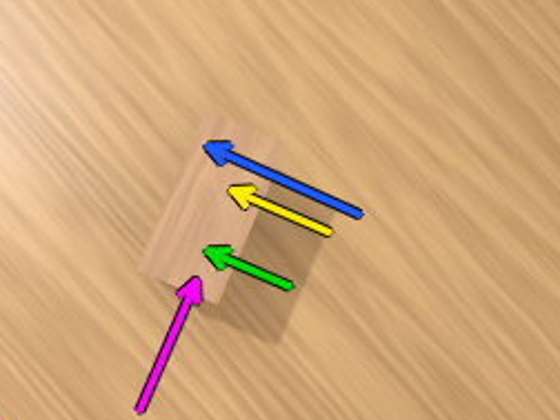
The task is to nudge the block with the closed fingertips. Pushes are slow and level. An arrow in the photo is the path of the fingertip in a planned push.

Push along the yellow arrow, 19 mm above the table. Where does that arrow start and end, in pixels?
From [328, 232] to [232, 190]

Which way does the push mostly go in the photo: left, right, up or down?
left

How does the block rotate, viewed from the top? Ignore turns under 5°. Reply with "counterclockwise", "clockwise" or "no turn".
counterclockwise
